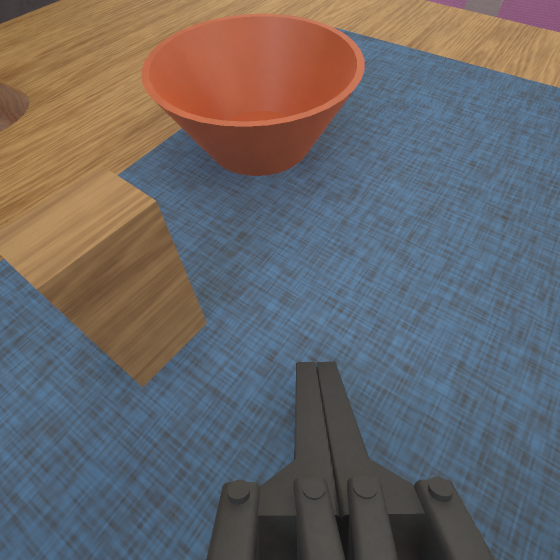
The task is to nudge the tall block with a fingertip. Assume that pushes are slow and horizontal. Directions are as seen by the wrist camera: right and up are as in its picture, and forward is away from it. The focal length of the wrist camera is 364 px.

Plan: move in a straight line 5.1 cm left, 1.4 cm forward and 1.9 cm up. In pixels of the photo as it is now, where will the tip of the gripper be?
(179, 322)

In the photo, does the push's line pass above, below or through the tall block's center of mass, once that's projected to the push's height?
Above it

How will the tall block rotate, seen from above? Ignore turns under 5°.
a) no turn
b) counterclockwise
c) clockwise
b
